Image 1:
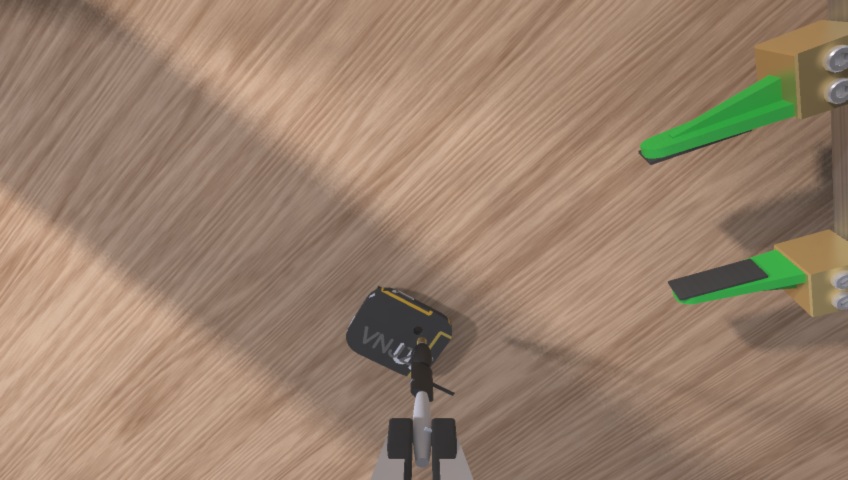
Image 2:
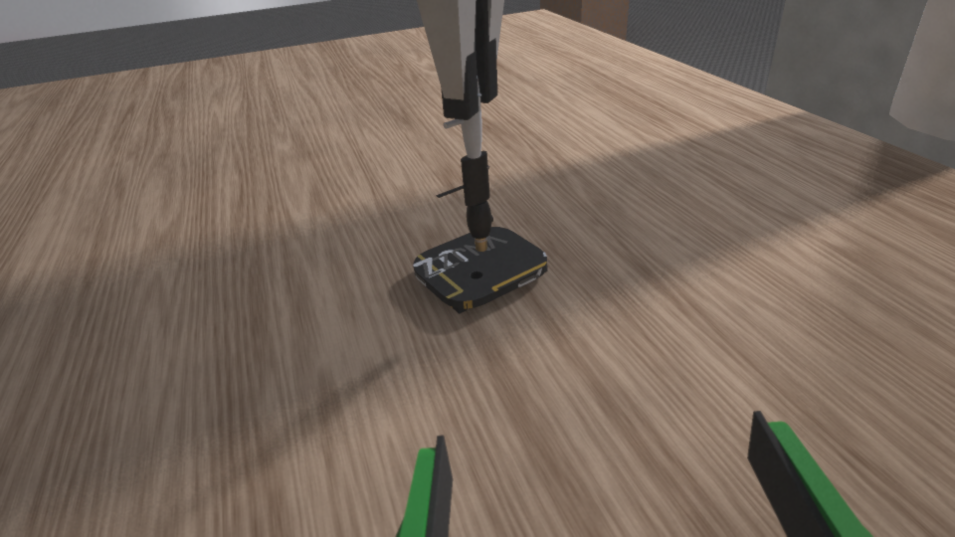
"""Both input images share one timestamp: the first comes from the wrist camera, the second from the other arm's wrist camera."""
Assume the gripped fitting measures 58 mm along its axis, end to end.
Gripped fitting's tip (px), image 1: [421, 340]
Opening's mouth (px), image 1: [418, 330]
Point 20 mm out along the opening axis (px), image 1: [417, 360]
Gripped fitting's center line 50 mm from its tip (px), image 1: [422, 440]
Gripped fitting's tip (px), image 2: [481, 248]
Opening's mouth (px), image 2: [476, 275]
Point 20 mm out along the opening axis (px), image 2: [472, 222]
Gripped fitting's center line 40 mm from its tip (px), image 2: [471, 124]
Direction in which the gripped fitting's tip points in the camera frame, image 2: [0.07, 0.81, 0.58]
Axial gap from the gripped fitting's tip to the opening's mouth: 12 mm
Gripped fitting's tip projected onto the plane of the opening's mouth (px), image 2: [483, 279]
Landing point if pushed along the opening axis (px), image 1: [421, 324]
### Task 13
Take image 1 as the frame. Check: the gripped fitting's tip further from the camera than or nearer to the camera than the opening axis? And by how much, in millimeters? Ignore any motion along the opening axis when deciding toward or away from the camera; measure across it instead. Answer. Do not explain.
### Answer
Nearer, 3 mm
